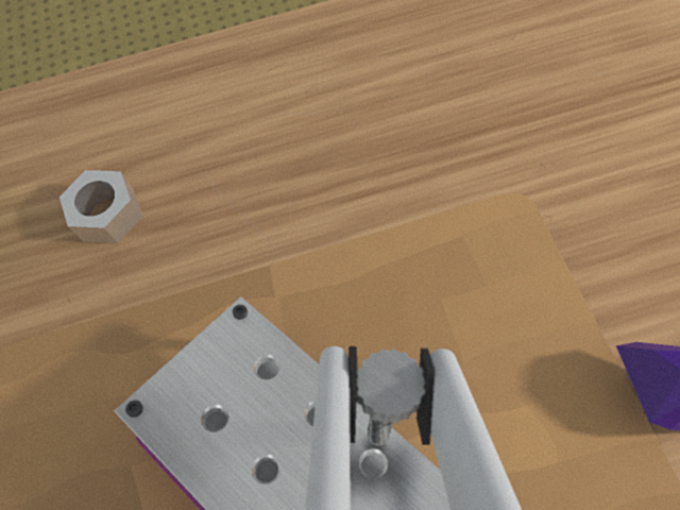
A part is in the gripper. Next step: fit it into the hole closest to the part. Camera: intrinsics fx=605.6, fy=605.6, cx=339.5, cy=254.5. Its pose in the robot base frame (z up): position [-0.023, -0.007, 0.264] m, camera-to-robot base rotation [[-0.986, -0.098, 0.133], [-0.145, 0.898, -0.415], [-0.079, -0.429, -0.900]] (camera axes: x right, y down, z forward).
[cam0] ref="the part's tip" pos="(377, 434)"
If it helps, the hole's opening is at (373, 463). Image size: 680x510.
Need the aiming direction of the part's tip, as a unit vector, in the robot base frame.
[0.07, 0.11, -0.99]

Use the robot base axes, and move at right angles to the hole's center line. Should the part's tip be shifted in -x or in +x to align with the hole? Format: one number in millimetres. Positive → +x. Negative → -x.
0.2

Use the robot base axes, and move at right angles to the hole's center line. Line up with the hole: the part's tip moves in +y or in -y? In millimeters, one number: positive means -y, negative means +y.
-8.8

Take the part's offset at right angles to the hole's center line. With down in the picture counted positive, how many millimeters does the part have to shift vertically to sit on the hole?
8.7 mm

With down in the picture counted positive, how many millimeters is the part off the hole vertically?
-8.7 mm

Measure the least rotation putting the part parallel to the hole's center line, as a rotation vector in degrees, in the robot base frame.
[0, 0, 0]

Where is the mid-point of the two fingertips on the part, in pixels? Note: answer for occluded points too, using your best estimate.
(386, 382)

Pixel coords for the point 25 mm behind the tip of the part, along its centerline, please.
(382, 413)

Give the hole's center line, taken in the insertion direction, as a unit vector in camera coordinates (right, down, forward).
[-0.01, 0.52, 0.86]

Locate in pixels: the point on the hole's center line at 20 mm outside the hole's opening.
(376, 449)

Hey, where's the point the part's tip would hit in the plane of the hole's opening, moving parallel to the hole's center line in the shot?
(377, 438)

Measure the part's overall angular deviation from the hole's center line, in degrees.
0

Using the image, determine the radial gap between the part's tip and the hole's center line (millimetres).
8.9
